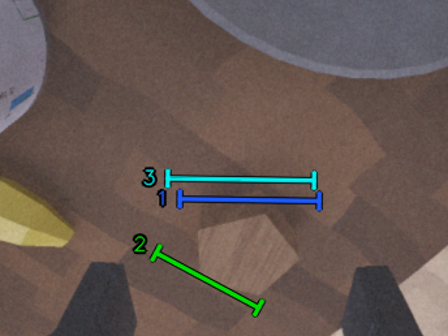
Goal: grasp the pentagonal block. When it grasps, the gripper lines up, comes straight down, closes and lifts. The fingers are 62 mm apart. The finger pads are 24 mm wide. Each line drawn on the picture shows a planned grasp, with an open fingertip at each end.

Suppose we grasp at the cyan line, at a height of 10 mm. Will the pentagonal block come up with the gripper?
No.
